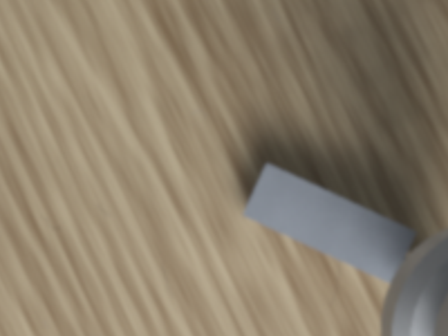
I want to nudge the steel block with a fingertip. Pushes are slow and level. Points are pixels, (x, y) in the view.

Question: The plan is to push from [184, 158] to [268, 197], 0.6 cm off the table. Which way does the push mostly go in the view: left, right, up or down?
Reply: right

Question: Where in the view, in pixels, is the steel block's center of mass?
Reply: [328, 223]

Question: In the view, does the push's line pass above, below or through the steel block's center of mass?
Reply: Through it

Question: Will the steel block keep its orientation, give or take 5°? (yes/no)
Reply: yes
